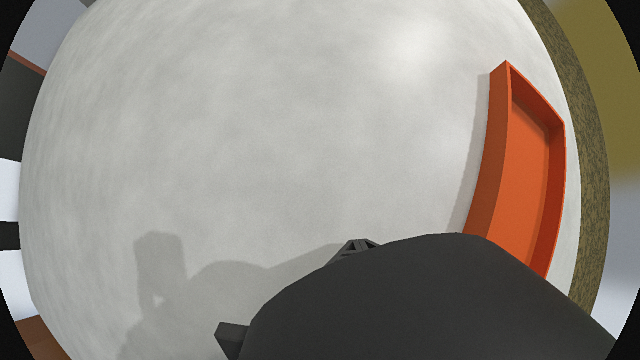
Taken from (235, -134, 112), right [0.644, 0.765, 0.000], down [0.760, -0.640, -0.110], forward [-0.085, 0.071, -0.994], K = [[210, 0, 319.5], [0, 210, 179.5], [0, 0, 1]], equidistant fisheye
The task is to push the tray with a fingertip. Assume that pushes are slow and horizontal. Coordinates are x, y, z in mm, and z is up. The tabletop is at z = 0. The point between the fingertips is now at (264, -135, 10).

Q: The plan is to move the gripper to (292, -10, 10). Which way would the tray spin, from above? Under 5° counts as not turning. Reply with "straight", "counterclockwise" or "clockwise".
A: clockwise
